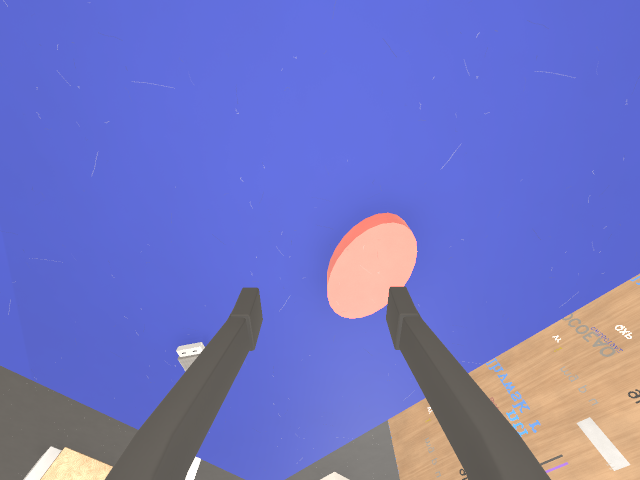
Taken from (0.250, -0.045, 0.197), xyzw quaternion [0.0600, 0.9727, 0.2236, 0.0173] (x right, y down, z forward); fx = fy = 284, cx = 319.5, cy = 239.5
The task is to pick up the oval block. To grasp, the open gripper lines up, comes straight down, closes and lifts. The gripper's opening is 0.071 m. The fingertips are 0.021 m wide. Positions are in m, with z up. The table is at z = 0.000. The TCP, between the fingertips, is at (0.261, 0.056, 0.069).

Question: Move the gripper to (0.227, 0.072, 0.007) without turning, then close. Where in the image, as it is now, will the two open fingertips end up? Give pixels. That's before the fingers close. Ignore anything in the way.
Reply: (324, 264) and (416, 263)

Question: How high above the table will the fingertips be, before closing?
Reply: 0.007 m

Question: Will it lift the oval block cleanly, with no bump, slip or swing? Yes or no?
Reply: Yes

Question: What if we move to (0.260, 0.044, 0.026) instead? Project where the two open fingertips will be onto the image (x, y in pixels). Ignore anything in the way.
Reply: (271, 249) and (376, 248)

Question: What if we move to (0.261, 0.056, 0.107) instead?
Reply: (244, 359) and (405, 358)

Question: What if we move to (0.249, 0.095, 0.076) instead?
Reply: (292, 362) and (411, 361)

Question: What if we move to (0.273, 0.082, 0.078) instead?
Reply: (248, 351) and (370, 350)

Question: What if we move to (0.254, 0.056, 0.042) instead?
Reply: (280, 276) and (390, 275)

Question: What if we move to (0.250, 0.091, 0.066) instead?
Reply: (291, 344) and (405, 343)

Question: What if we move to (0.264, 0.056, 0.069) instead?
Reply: (257, 304) and (383, 303)

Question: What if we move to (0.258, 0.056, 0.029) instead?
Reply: (276, 266) and (379, 265)
